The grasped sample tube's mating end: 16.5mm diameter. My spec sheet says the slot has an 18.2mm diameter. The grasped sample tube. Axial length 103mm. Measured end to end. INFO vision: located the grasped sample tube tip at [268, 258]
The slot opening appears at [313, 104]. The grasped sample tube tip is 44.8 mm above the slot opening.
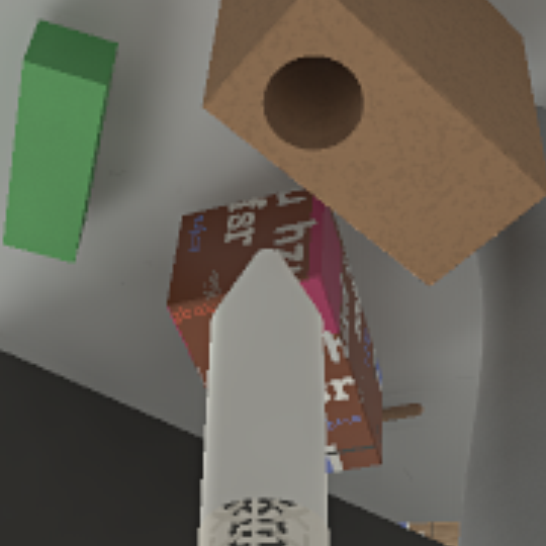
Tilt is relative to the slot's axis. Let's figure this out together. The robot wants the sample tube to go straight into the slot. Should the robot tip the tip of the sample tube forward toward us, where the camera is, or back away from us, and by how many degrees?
Back away from us, 4 degrees.
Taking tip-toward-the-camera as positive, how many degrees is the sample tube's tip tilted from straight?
4 degrees
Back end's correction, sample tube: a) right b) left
b
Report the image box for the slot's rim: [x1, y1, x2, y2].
[263, 55, 363, 149]
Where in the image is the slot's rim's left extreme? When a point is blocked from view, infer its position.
[263, 101]
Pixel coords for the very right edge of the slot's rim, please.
[363, 108]
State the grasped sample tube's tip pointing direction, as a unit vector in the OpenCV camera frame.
[0.01, -0.83, 0.55]
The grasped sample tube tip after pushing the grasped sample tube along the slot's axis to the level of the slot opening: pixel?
[282, 101]
